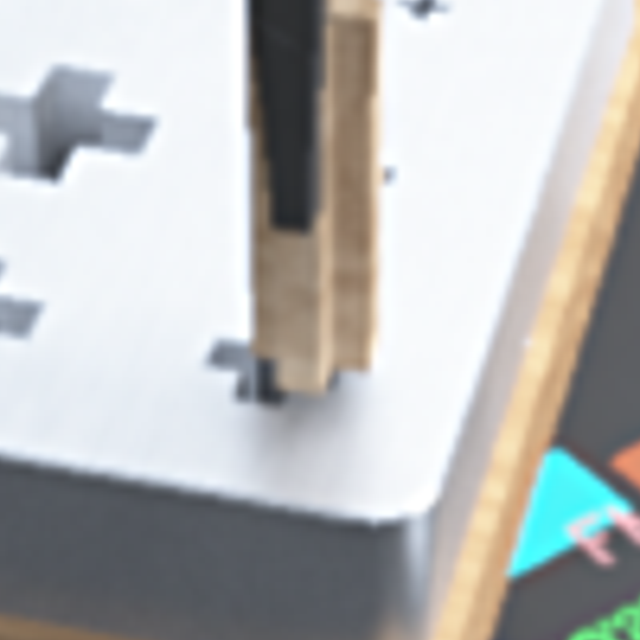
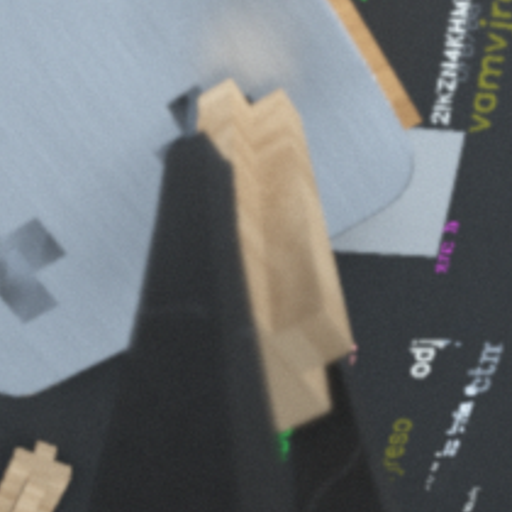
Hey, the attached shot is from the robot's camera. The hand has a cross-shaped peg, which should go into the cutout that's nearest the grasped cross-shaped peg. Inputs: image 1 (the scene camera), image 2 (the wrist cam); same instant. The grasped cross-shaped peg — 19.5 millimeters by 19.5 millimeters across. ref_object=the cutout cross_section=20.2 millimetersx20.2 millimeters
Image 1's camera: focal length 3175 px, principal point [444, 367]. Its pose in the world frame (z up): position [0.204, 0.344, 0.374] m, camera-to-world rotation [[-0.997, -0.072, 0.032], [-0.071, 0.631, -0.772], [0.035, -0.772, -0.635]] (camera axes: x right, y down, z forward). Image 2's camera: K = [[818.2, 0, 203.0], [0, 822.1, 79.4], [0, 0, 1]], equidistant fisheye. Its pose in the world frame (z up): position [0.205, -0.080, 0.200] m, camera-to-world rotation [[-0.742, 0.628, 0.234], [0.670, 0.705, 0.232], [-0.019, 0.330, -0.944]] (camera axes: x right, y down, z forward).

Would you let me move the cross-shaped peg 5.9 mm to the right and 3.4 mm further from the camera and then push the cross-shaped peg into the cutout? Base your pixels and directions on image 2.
Not yet. That move goes the wrong way. Move the cross-shaped peg 5.9 mm to the left and 3.4 mm further from the camera. Then guide it straight in.
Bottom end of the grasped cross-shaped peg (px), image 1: [315, 351]
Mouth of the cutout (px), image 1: [273, 361]
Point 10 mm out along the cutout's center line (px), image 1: [273, 311]
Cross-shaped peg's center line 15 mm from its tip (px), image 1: [315, 275]
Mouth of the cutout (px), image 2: [212, 139]
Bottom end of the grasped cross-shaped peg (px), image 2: [244, 129]
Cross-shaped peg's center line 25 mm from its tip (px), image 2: [249, 196]
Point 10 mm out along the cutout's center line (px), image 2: [211, 162]
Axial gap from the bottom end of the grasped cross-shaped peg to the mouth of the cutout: 3.6 mm
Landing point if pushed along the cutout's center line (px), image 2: [243, 122]
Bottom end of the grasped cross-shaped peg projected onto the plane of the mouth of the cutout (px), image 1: [315, 369]
